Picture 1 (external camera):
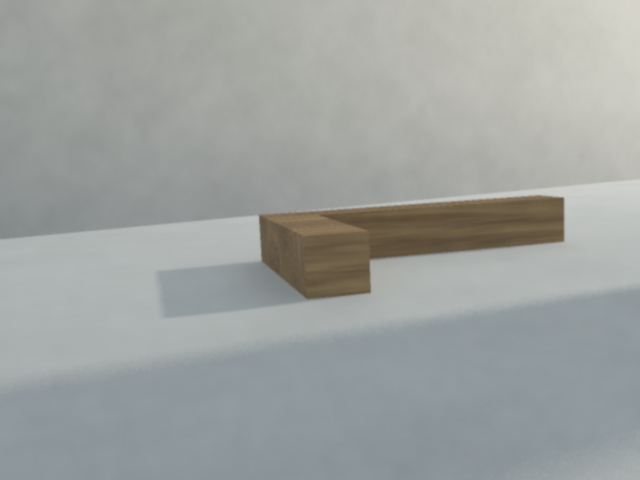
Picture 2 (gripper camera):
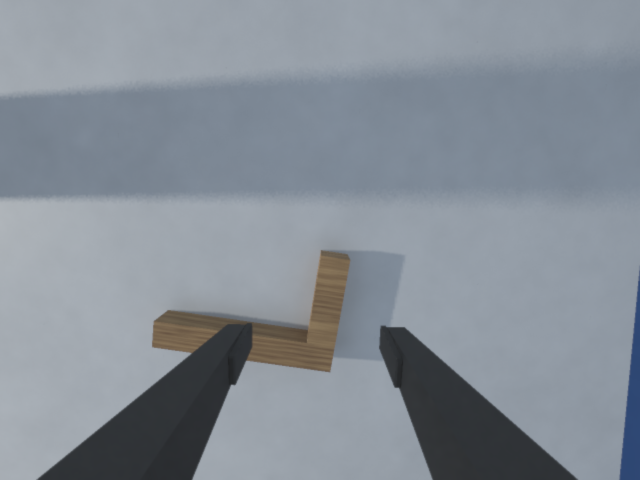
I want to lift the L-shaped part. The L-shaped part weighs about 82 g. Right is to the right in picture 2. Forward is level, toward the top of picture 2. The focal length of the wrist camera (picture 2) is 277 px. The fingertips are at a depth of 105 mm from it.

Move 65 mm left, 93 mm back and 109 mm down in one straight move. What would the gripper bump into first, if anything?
Nothing

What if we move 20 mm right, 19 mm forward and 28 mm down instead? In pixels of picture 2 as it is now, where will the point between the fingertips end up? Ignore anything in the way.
(360, 268)

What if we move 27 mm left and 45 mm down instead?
(267, 293)

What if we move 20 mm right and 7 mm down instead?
(366, 327)

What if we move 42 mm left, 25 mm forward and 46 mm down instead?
(237, 248)
